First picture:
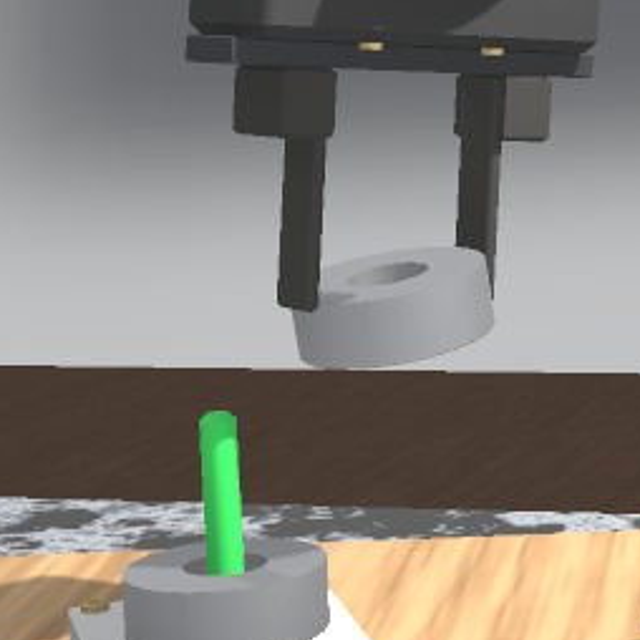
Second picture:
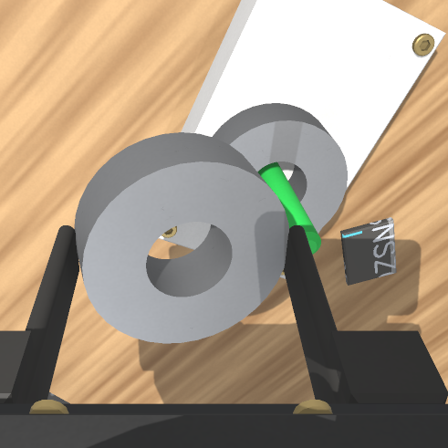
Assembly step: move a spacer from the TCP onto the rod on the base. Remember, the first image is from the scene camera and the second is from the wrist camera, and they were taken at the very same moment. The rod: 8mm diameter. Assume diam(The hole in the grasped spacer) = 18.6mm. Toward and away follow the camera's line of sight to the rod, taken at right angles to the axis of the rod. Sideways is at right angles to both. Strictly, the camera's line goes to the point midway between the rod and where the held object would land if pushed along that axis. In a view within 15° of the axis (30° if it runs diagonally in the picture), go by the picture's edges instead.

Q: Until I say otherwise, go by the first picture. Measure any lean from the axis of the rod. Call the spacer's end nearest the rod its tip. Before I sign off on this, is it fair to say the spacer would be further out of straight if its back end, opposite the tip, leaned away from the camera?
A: No

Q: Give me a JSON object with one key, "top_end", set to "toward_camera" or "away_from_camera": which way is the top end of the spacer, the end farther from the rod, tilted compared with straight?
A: {"top_end": "toward_camera"}

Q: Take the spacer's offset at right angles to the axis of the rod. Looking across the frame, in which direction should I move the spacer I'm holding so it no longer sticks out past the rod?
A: To the left.

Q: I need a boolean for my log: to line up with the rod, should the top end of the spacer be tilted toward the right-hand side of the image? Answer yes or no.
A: yes

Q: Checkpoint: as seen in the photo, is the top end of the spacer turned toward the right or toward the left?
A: left

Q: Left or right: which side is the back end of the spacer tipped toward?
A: Left

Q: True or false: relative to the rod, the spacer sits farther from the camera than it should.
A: True

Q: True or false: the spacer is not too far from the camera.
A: False

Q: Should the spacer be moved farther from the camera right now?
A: No
